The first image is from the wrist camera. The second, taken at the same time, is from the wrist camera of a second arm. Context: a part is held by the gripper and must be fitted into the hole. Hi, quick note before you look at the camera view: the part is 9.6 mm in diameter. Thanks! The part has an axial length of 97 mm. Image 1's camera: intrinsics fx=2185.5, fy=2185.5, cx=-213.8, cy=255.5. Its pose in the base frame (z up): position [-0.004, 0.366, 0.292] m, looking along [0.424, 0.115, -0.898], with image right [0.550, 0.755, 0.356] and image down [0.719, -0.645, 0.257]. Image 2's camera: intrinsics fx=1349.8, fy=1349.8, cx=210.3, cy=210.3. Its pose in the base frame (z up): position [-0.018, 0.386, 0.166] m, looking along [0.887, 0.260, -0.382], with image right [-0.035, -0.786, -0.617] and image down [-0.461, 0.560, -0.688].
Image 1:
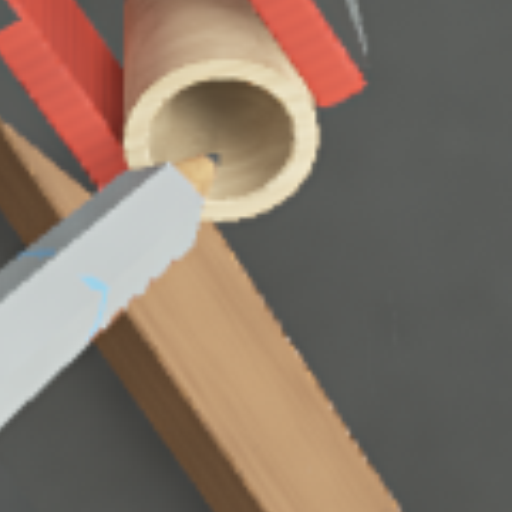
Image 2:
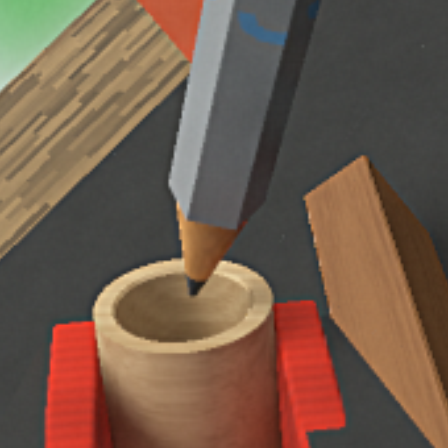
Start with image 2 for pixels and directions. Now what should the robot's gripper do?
Swing the part's rear end 11° to the left and 23° away from the viewer, pivoting on its leading end. Then push it straight in.
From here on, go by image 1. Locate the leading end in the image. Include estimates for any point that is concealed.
(216, 158)
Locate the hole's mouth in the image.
(220, 142)
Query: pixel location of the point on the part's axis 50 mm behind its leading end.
(15, 331)
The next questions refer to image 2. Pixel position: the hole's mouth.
(182, 303)
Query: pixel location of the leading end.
(193, 293)
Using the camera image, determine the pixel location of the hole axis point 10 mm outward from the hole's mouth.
(174, 220)
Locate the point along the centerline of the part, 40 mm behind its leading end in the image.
(258, 13)
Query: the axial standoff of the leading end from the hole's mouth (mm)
0 mm
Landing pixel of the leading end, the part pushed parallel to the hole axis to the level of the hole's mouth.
(193, 296)
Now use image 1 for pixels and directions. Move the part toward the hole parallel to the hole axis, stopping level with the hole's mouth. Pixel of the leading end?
(216, 156)
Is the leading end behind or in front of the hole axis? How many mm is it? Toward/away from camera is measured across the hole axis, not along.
Behind, 2 mm
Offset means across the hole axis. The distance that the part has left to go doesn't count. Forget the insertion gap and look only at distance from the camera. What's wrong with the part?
Too far from the camera.
